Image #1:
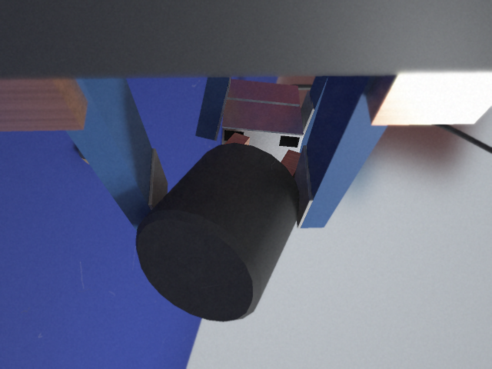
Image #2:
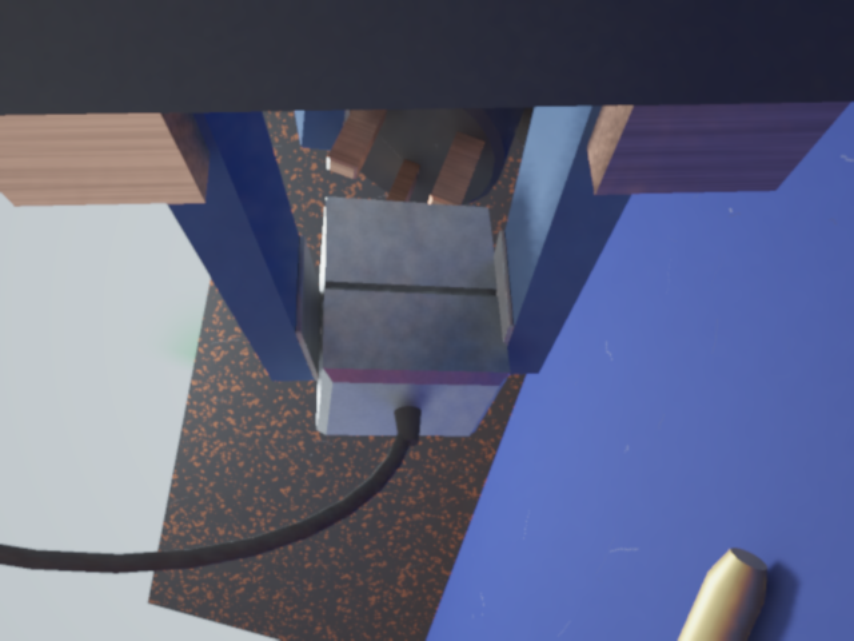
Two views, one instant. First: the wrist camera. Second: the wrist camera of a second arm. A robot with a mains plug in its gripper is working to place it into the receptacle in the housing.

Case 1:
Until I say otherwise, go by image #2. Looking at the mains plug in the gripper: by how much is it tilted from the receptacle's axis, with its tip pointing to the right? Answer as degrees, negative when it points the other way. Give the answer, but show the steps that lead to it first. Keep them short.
Tip at [387, 214]
30 mm back along its center line: [430, 115]
If it were straight, that would be at [383, 115]
The difference has a component of 47.2 px to the right
At about 4.25 px/mm, that's 47.2 / 4.25 = 11.1 mm
Its rear end leans asin(11.1 / 30) = 22° that way, so its tip points to the left
Final answer: -22
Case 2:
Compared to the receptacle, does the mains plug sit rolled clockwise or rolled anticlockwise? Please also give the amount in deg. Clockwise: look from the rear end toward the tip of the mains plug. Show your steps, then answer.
Across its tip, its midline runs from [325, 191] to [448, 238]
Matched to the receptacle, that would run from [325, 191] to [448, 237]
So it's rolled about 0°
Final answer: 0°
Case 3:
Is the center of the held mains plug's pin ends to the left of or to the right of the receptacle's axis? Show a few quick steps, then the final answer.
Tip at [387, 214], receptacle at [399, 242]
Gap along the axis ≈ 6.6 mm
Pushed straight in, it lands at [388, 239]
Its miss has a component of 11.2 px to the left
Scale that way ≈ 4.75 px/mm
Offset = 11.2 / 4.75 = 2.4 mm
Final answer: left
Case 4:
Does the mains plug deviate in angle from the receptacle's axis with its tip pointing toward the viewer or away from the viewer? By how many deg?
3° away
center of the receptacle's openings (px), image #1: [258, 157]
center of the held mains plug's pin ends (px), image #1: [265, 167]
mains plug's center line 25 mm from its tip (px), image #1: [240, 203]
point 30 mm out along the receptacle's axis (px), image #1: [257, 211]
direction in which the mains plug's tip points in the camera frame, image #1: [0.38, -0.54, 0.76]
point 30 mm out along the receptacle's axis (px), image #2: [394, 139]
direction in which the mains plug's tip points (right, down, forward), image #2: [-0.32, 0.84, -0.44]
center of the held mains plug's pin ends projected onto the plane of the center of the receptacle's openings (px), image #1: [265, 156]
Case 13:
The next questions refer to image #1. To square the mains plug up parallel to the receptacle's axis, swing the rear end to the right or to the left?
right
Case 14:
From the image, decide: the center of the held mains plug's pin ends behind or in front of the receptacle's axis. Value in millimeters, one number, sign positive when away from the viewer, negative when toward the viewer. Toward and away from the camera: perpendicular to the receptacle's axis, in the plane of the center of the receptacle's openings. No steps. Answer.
-0.5
